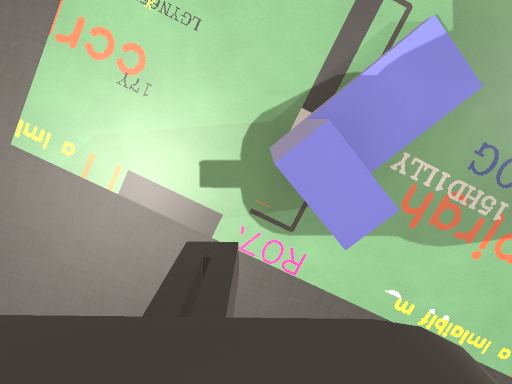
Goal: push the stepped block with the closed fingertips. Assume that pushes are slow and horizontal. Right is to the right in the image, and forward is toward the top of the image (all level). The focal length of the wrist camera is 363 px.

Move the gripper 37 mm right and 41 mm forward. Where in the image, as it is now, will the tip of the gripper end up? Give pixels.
(311, 151)

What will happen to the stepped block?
It slides, and turns clockwise by about 20° (seen from above).

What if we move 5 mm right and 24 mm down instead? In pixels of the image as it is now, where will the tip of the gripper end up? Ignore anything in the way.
(231, 238)

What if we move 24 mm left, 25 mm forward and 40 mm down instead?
(173, 177)

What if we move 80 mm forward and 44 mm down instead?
(221, 58)
